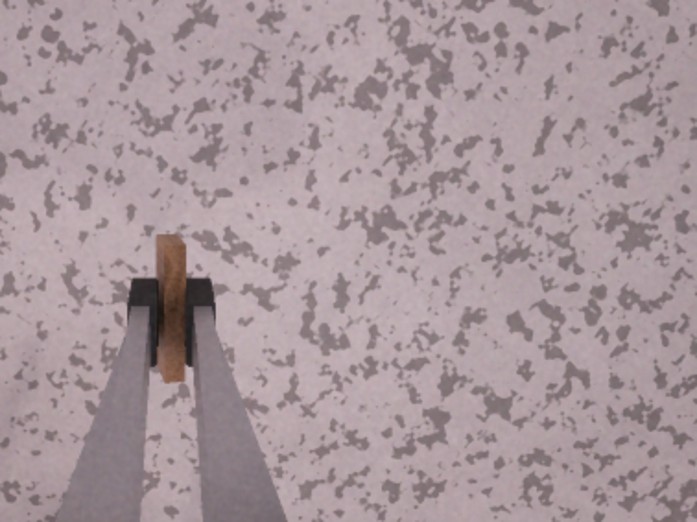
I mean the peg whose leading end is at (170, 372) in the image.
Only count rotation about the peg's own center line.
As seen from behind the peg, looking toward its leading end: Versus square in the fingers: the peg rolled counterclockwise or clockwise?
counterclockwise
